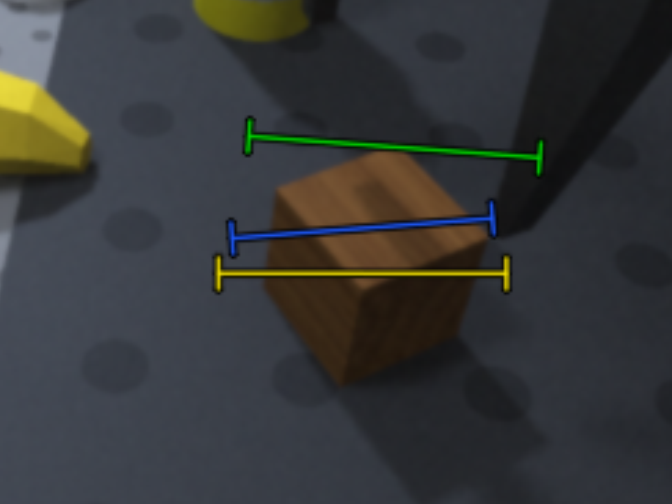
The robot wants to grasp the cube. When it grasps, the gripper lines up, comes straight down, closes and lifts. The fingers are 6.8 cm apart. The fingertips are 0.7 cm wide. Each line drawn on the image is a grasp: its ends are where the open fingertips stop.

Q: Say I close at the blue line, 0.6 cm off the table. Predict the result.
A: A finger catches its edge, and pushes it aside.
